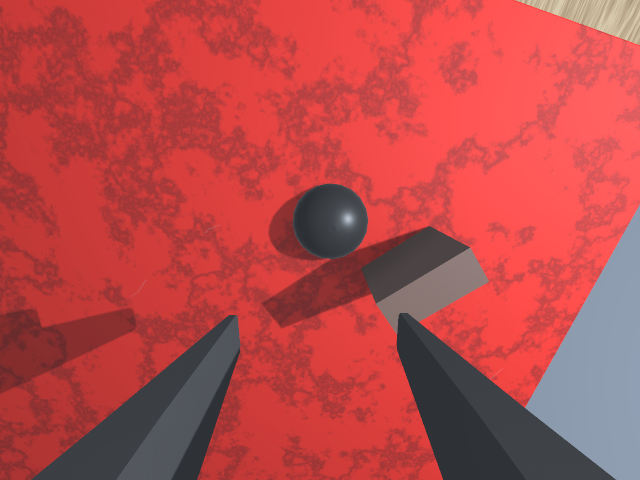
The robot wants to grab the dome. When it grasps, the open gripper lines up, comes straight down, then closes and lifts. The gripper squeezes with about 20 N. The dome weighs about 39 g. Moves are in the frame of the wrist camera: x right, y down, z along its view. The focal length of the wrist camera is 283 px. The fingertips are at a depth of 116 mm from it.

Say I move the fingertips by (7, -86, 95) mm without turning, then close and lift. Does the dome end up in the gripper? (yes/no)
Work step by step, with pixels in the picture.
Open fingertips: (285, 175) and (372, 174)
Their height above the table: 18 mm
Way in: clear.
Between the pads: nothing. They close 5 mm to the side of it.
Answer: no

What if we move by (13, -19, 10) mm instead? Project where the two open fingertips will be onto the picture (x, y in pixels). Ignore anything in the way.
(273, 280) and (419, 279)

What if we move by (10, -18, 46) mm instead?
(278, 274) and (392, 273)

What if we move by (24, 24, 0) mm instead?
(298, 389) and (456, 387)

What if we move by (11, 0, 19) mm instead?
(274, 318) and (410, 317)
